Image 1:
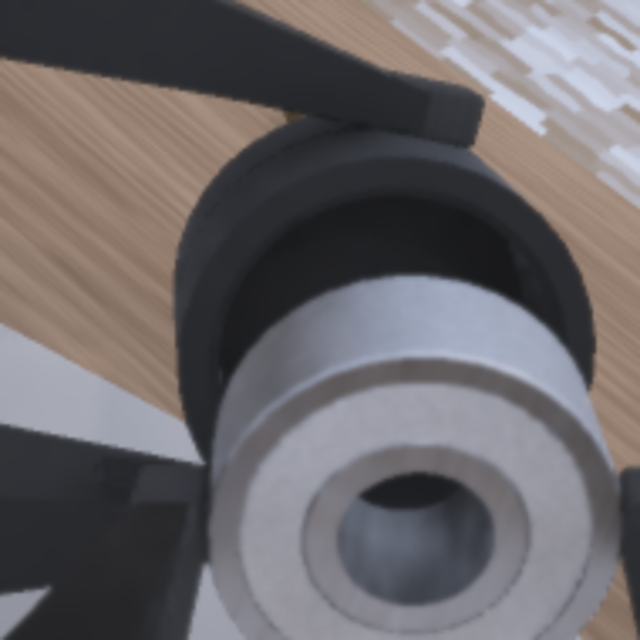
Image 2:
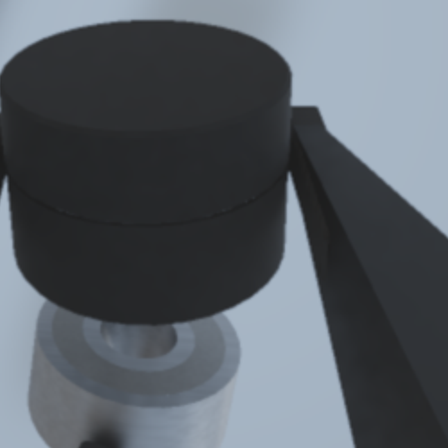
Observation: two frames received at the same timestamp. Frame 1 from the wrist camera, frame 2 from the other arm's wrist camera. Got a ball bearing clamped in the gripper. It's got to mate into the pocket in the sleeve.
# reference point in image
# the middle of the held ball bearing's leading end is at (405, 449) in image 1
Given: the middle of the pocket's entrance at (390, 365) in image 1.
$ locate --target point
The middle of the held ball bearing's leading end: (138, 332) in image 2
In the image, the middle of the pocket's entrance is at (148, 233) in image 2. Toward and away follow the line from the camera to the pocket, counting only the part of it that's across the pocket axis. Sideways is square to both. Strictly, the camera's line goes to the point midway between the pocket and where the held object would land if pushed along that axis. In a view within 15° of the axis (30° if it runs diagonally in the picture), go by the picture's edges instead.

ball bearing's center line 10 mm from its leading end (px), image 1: (412, 509)
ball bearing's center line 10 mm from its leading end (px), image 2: (131, 381)
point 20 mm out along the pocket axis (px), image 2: (151, 333)
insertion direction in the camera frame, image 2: [-0.03, -0.94, -0.35]
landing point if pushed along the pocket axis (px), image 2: (135, 237)
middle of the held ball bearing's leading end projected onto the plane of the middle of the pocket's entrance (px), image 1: (376, 381)
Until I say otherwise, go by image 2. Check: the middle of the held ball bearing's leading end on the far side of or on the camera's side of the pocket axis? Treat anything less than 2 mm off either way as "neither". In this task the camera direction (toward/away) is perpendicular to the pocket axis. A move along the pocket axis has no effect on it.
neither
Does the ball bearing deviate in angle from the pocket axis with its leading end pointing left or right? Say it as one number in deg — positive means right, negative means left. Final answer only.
9
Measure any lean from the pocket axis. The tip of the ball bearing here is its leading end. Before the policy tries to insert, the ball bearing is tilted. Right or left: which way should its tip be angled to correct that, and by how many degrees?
Left, 9 degrees
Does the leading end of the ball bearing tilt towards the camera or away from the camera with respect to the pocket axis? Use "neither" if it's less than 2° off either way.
away
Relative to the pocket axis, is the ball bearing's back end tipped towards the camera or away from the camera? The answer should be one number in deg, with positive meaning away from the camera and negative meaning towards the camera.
-3
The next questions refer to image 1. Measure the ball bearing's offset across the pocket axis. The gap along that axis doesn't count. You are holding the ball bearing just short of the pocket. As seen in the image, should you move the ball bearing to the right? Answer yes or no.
Yes
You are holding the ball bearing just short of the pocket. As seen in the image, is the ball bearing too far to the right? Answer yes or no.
No
